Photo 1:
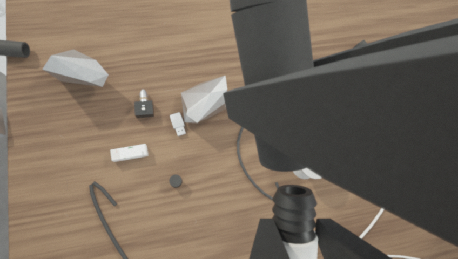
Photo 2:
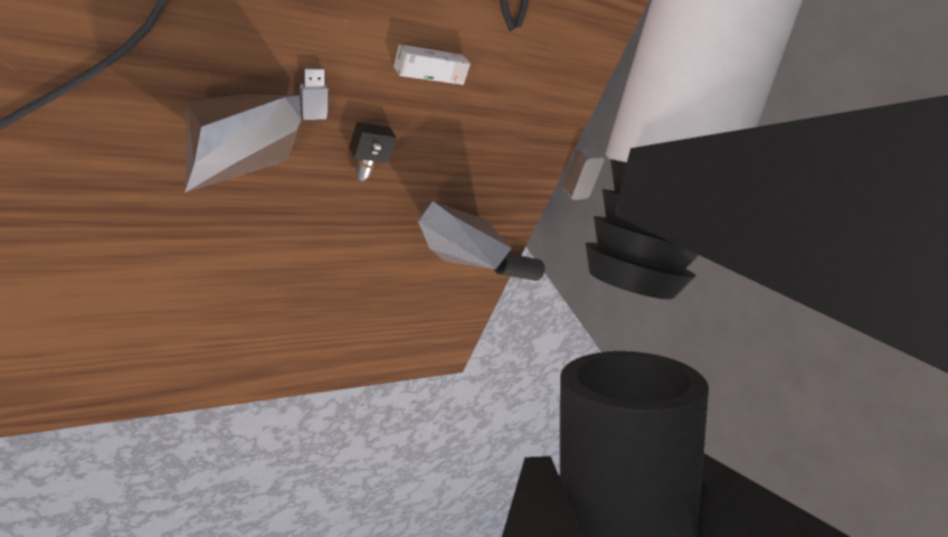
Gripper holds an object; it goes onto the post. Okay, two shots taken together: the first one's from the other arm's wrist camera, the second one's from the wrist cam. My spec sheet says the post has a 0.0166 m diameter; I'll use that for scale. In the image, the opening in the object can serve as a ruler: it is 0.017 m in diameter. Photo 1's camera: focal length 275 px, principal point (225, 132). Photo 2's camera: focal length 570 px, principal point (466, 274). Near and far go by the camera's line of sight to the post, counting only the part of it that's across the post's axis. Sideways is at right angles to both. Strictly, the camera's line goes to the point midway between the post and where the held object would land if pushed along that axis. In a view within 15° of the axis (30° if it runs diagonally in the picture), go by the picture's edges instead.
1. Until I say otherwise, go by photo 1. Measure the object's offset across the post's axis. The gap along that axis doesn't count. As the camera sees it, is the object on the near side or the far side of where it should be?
the near side
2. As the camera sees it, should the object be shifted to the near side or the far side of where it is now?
the far side
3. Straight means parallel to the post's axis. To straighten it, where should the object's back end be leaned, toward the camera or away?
It should be leaned away from the camera.
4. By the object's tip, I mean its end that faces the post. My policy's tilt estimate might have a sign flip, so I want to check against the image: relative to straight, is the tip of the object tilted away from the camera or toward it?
The tip is tilted away from the camera.
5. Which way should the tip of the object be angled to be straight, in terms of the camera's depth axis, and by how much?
Toward the camera, 13°
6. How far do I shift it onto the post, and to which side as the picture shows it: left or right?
2.1 mm to the right
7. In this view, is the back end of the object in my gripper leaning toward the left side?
Yes
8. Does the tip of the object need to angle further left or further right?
Further left
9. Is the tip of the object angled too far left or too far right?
Too far right
